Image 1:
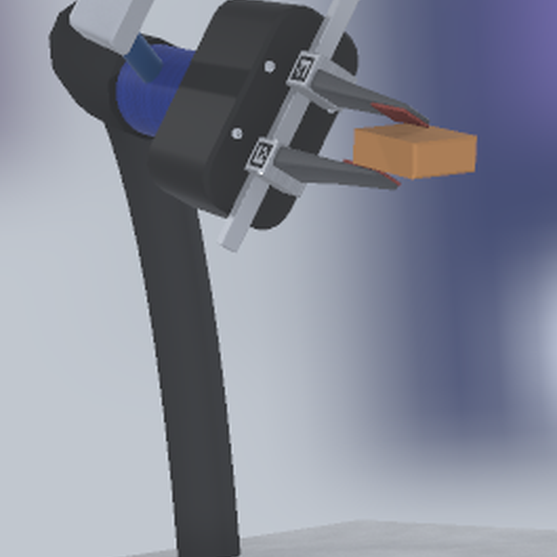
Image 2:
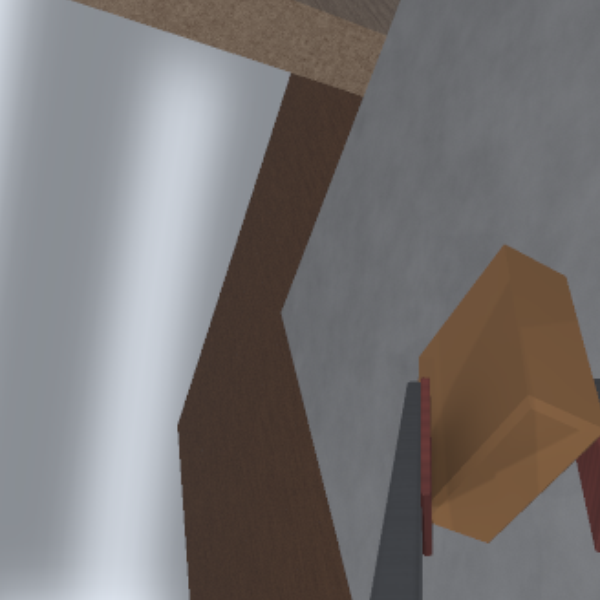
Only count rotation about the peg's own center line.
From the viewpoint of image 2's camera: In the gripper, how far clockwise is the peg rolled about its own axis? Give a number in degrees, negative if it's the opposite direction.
31
